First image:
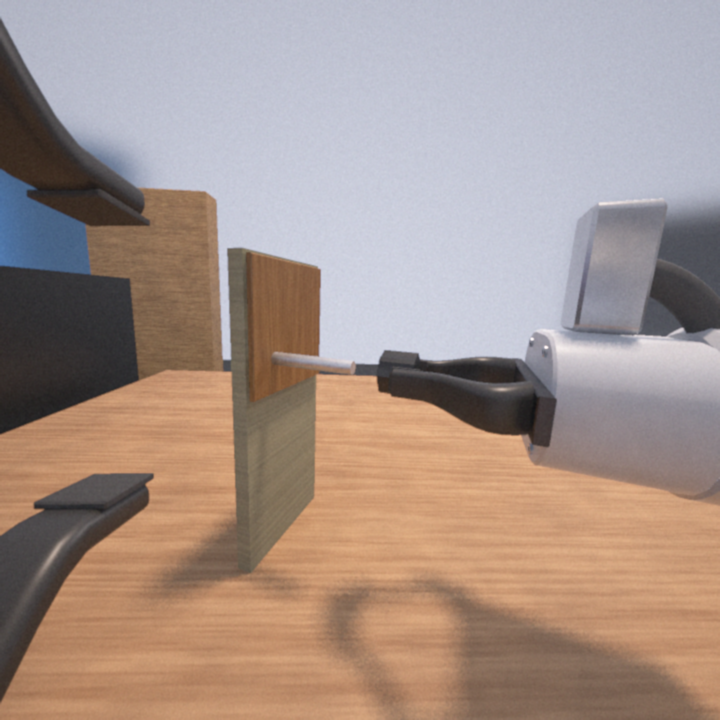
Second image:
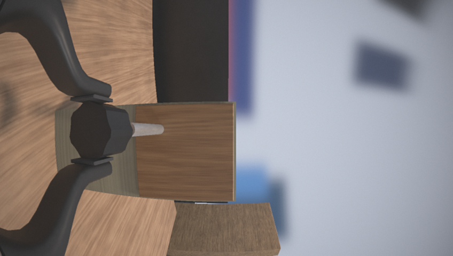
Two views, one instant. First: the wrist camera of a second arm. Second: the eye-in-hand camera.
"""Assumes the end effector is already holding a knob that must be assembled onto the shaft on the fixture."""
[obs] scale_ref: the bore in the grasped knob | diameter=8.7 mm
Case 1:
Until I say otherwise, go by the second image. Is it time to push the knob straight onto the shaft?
Yes. It's lined up and straight, so push it straight on.
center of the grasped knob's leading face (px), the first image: [382, 371]
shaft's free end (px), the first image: [353, 367]
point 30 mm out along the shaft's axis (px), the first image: [402, 373]
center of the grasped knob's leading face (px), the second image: [112, 129]
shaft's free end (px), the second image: [128, 129]
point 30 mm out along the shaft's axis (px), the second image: [98, 130]
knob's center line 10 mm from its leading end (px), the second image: [100, 130]
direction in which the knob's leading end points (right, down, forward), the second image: [-0.01, -0.02, 1.00]
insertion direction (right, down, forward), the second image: [-0.01, -0.02, 1.00]
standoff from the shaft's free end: 18.4 mm
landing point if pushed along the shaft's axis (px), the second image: [129, 129]
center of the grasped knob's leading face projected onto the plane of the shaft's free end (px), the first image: [353, 367]
